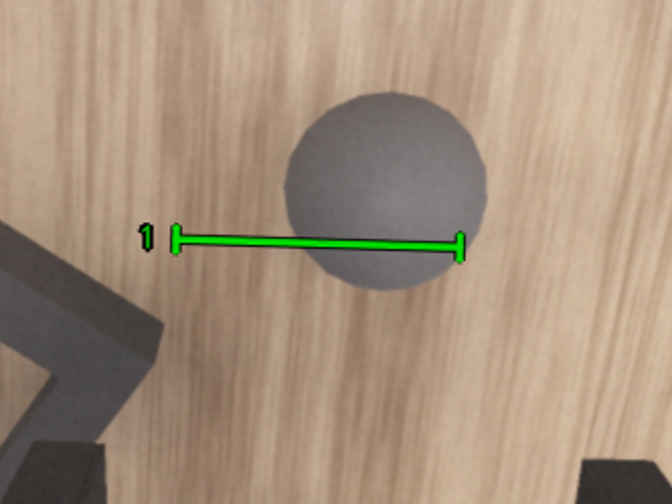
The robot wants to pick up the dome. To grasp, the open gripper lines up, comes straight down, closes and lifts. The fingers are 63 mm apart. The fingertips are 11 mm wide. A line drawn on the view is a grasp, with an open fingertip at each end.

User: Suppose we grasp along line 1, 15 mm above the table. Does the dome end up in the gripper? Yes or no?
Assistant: No
